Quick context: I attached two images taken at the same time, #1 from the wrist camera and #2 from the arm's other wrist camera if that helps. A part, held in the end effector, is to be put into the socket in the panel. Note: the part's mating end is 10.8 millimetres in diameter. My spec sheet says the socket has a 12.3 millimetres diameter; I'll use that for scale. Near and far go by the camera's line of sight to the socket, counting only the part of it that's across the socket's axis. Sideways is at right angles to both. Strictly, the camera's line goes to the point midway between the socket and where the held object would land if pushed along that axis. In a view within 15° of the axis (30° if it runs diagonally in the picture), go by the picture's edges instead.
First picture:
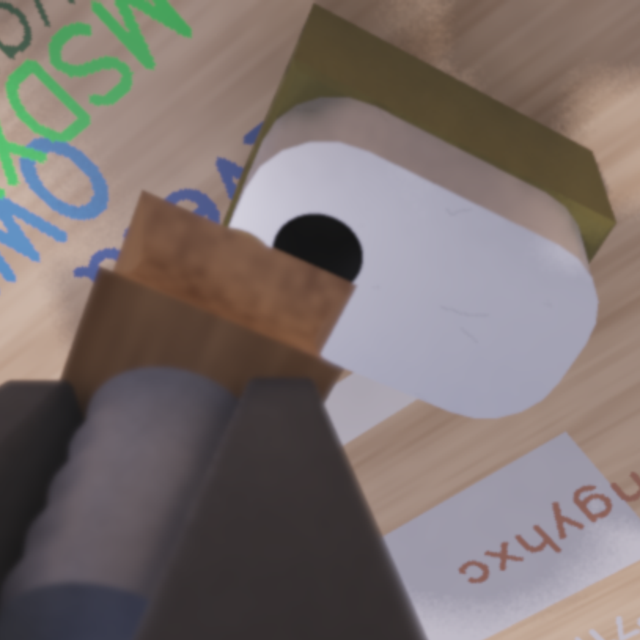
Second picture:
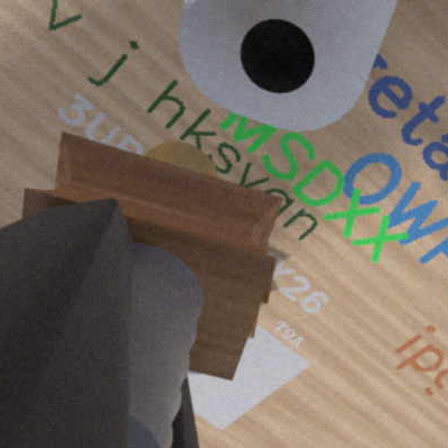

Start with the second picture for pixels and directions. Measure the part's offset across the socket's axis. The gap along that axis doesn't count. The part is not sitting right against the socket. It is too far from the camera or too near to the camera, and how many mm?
Too far from the camera, by 11.3 mm.

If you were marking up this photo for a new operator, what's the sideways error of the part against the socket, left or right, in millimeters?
Left, 7.5 mm

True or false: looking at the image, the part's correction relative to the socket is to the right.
True

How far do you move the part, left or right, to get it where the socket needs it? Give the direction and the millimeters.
7.5 mm right

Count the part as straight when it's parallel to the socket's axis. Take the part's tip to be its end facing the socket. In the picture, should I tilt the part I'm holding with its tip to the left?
No

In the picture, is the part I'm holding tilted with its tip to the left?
Yes
